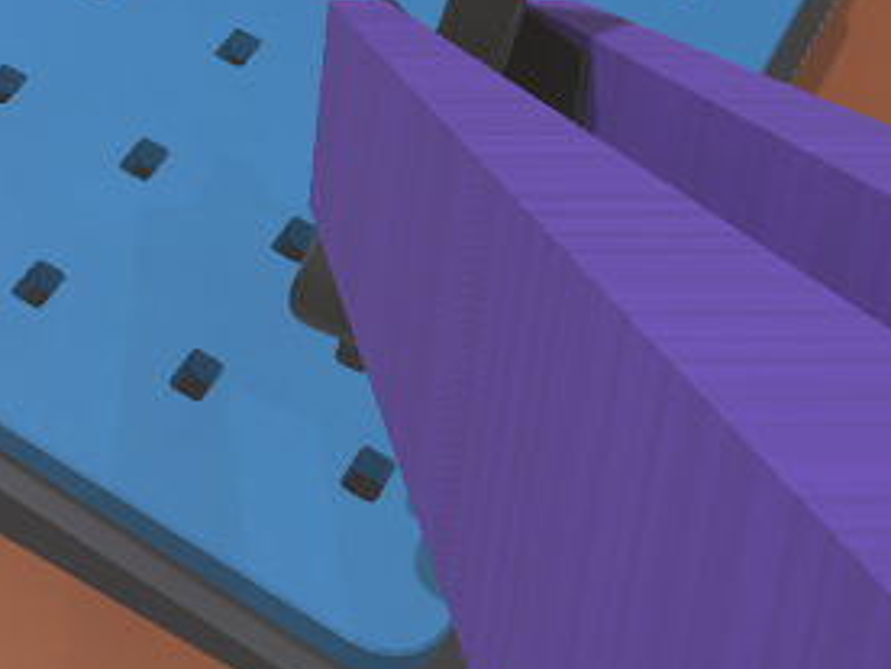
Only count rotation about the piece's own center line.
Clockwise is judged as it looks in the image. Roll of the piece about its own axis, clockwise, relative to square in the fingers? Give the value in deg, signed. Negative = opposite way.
+29
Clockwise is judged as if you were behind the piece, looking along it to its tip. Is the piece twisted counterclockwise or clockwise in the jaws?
Clockwise
